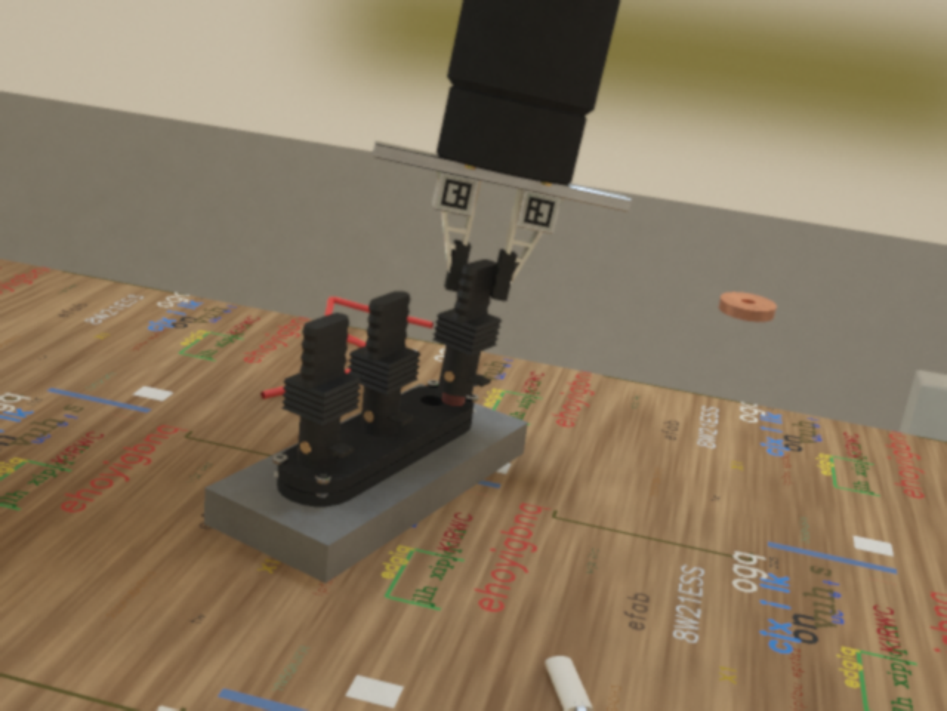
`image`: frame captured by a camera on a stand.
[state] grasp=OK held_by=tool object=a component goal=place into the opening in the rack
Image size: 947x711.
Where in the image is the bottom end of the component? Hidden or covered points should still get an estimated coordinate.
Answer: (452,401)
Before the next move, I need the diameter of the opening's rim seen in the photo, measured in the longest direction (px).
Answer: 25
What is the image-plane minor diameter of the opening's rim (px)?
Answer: 10
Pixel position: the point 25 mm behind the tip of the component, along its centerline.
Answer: (462,353)
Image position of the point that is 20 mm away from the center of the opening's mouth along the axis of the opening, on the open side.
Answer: (436,362)
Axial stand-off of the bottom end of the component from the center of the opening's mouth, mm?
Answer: 3.2 mm
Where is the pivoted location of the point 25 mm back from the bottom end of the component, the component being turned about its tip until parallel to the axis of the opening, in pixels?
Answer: (458,353)
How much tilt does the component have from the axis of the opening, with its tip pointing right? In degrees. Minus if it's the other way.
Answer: -5
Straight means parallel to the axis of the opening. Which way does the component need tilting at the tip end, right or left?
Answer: Right
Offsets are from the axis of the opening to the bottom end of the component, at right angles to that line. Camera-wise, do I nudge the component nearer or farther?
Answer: farther
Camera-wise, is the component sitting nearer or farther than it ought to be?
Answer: nearer
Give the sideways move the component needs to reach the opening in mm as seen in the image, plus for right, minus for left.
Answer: -9.8 mm
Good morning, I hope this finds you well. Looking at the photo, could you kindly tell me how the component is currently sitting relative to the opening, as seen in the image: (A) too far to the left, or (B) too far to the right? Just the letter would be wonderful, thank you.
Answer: B
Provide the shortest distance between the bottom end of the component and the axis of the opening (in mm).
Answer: 11.2
